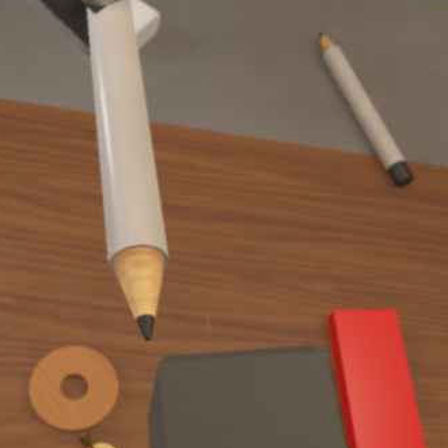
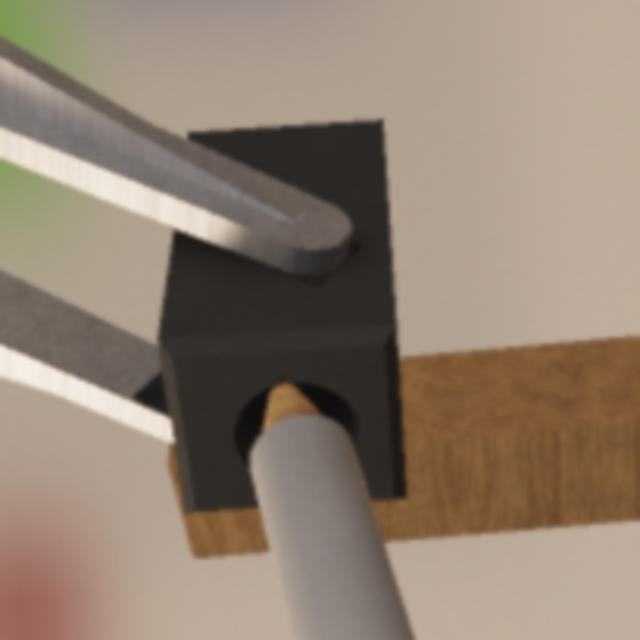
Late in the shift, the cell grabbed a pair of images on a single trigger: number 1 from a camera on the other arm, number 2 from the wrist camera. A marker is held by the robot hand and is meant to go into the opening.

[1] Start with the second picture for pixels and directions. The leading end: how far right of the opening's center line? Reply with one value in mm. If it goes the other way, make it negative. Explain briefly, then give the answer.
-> Leading end at (279, 378), opening at (298, 436)
Gap along the axis ≈ 10.1 mm
Pushed straight in, it lands at (281, 340)
Its miss has a component of 19.7 px left
Scale that way ≈ 6.81 px/mm
Offset = 19.7 / 6.81 = 2.9 mm
Answer: -2.9
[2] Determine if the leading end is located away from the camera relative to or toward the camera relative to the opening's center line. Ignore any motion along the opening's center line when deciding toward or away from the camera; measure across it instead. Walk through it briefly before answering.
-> The second picture: leading end at (279, 378), opening at (298, 436)
The first picture: leading end at (147, 339), opening at (232, 380)
Let g be the gap along the axis, d the offset away from the second picture's camera, and s the offset to the right in the second picture
s ≈ -2.9 mm
In the second picture it looks -8.0 mm out along the axis: 0.56 g + 0.83 d + 0.01 s = -8.0
In the first picture it looks 11.0 mm out along the axis: 0.95 g - 0.03 d - 0.31 s = 11.0
Solving: g = 10.1 mm, d = -16.4 mm
Answer: Toward
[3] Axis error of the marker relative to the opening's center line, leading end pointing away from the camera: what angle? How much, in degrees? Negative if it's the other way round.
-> +1
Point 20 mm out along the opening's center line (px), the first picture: (219, 294)
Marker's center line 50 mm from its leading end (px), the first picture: (128, 169)
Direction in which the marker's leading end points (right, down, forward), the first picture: [0.16, 0.79, -0.59]
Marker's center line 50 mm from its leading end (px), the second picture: (342, 601)
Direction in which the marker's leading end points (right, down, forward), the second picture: [-0.19, -0.60, 0.78]
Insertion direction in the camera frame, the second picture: [-0.03, -0.62, 0.79]
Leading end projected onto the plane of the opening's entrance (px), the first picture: (152, 385)
